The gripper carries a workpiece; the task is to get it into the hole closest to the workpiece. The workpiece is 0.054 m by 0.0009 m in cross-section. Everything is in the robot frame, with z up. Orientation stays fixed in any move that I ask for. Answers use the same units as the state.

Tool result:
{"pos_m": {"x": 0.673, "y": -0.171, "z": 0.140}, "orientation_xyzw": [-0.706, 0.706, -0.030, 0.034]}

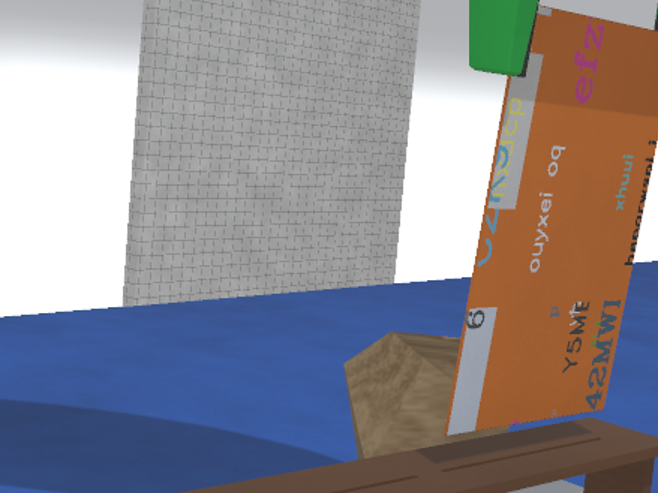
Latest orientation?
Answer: [-0.706, 0.706, -0.030, 0.034]

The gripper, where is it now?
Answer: {"x": 0.673, "y": -0.171, "z": 0.140}

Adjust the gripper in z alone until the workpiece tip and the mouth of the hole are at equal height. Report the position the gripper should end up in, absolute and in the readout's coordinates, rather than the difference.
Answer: {"x": 0.673, "y": -0.171, "z": 0.134}
